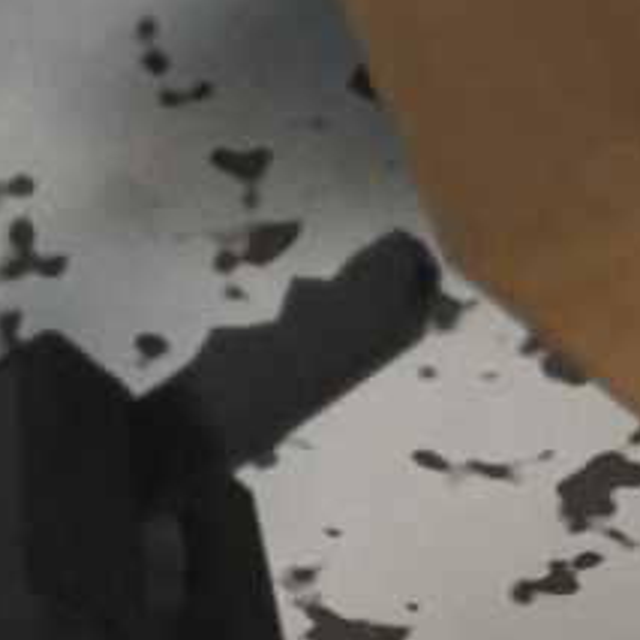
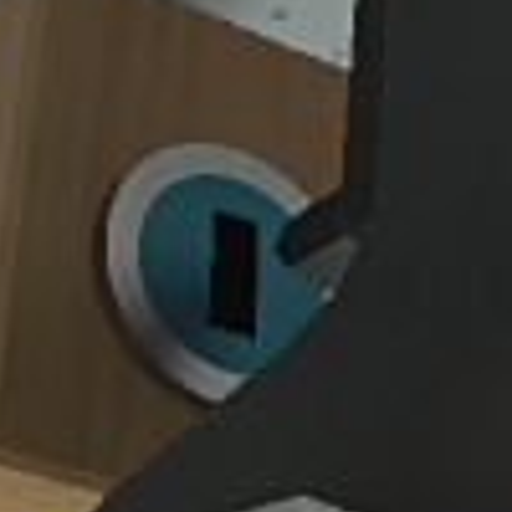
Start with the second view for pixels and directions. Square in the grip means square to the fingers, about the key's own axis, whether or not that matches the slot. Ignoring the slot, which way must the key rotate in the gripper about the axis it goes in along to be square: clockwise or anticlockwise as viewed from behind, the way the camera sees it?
anticlockwise

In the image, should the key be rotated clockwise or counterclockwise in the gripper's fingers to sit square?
counterclockwise

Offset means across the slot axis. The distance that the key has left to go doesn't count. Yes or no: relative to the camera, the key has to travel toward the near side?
Yes

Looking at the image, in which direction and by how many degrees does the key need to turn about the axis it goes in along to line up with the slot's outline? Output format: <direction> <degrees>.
counterclockwise 18.2

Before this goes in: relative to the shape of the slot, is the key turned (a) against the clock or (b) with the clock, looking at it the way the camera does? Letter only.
b
